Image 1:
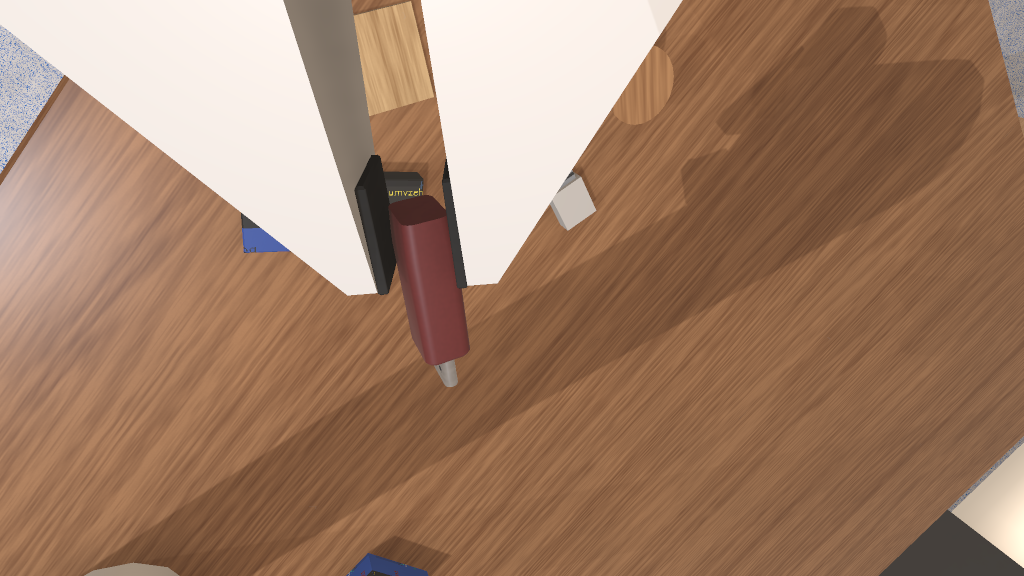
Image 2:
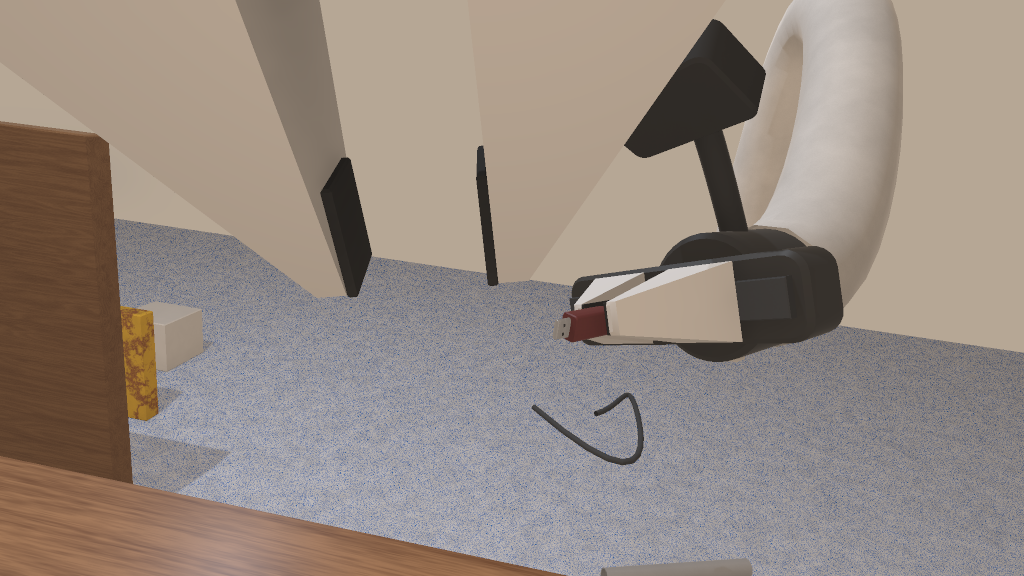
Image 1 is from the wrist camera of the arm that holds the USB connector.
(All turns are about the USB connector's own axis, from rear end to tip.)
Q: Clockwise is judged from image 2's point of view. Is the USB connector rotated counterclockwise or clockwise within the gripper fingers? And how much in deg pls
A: clockwise, 23°
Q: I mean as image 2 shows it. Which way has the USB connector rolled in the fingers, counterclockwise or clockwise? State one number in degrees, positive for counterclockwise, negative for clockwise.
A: -23
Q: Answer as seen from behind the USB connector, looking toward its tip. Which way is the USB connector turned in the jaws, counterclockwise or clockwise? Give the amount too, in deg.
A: counterclockwise, 23°
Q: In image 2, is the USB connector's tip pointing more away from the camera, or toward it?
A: toward
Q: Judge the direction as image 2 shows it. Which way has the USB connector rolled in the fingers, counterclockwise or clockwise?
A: clockwise
